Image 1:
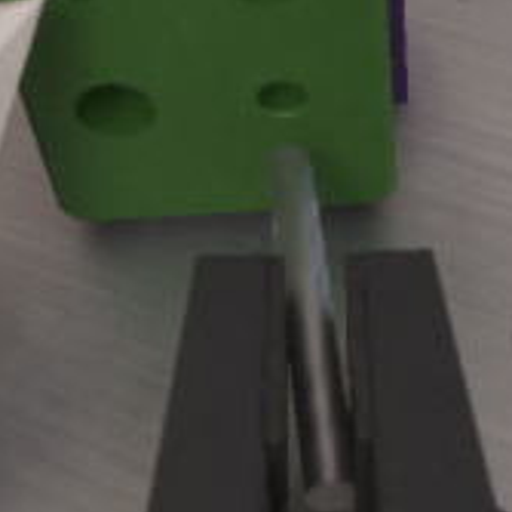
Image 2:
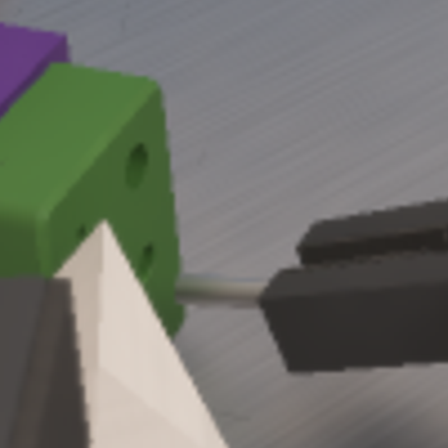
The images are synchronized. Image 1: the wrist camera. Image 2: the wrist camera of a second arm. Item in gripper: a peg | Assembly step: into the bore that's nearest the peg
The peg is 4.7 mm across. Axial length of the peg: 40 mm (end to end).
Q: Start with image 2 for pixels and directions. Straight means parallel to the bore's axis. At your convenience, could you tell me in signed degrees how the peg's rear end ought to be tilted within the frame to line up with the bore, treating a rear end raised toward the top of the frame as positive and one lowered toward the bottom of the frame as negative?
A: -7.6°
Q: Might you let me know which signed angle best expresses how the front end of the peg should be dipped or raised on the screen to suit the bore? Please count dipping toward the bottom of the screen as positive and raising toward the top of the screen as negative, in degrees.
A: -7.6°
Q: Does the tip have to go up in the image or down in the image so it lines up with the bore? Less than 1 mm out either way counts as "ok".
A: Up
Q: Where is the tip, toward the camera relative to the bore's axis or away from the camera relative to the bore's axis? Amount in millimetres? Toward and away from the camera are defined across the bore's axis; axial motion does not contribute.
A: 3 mm away
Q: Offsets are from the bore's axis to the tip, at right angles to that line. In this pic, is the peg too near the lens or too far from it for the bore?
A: Too far
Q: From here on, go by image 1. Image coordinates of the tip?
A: (288, 162)
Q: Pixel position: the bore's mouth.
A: (282, 99)
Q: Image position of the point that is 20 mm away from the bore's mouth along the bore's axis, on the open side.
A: (283, 259)
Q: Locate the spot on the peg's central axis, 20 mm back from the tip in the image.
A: (308, 314)
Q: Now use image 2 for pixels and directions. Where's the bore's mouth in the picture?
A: (147, 261)
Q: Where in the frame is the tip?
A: (180, 289)
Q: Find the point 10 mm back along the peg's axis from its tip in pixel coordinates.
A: (242, 293)
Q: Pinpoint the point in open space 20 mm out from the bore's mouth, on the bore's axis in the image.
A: (268, 286)
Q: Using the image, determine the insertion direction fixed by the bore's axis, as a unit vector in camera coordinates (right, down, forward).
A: [-0.94, -0.16, 0.29]
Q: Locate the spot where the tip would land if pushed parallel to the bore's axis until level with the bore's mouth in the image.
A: (150, 283)
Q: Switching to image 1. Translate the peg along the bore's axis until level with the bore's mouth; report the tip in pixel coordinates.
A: (287, 125)
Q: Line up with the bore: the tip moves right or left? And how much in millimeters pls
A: 1 mm left
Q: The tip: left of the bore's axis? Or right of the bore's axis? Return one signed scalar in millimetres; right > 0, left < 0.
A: 1
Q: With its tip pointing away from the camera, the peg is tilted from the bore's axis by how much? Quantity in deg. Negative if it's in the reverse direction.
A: 5.9
